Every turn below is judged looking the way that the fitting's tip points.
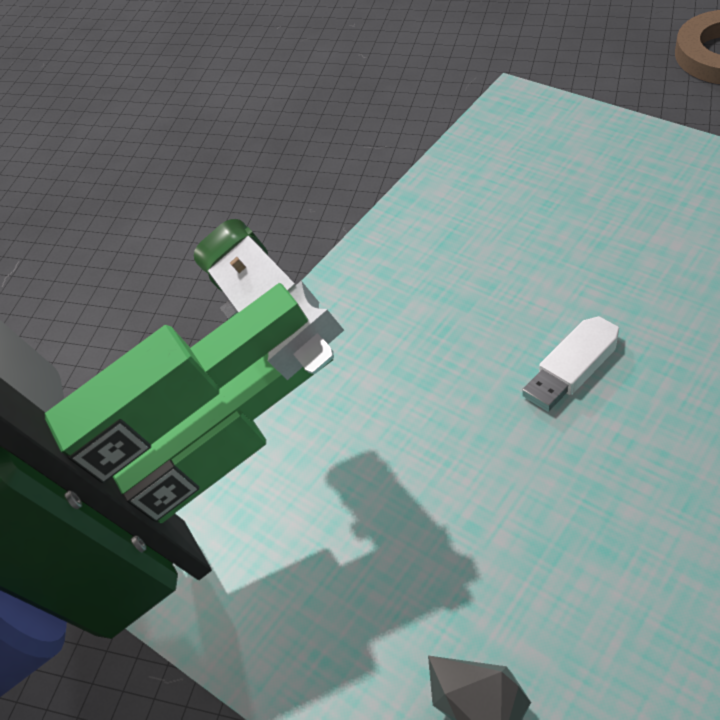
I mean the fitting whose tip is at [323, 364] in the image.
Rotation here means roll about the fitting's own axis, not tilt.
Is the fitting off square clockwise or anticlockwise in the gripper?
Clockwise
